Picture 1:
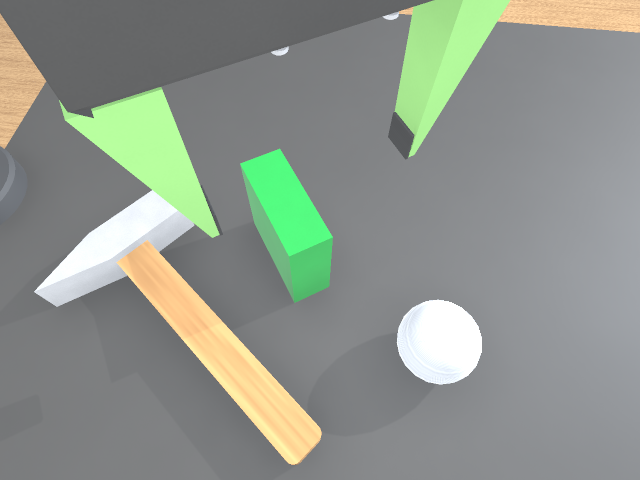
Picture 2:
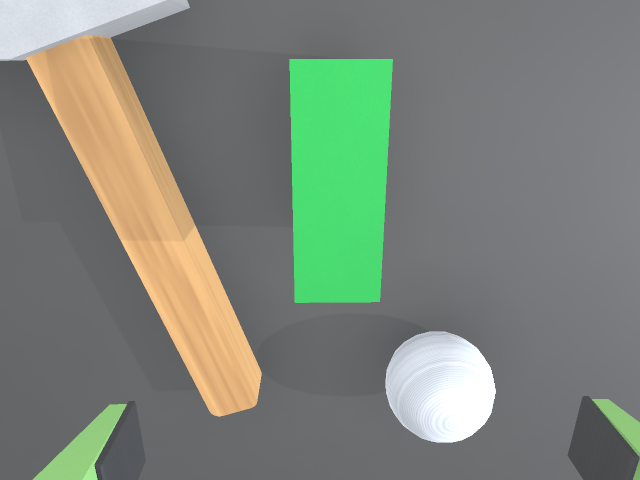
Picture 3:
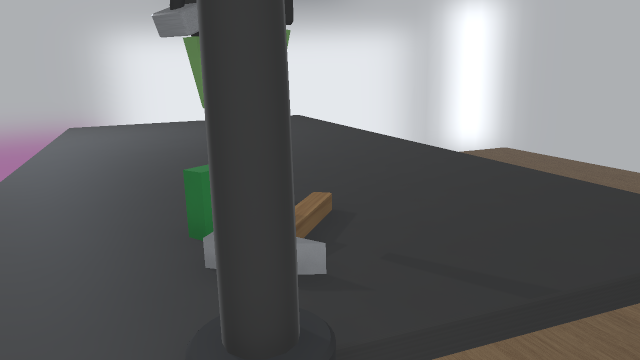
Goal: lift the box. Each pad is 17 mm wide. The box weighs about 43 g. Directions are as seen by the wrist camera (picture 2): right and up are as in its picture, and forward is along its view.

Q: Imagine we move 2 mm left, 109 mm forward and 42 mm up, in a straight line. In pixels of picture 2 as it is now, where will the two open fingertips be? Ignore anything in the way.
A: [230, 238] and [437, 237]

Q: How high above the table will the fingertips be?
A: 19 mm

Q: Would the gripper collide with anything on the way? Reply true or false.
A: false

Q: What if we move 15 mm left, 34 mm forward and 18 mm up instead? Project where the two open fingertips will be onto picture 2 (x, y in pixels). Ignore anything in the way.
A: [132, 320] and [457, 317]

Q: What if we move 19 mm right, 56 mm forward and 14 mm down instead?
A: [261, 403] and [539, 400]
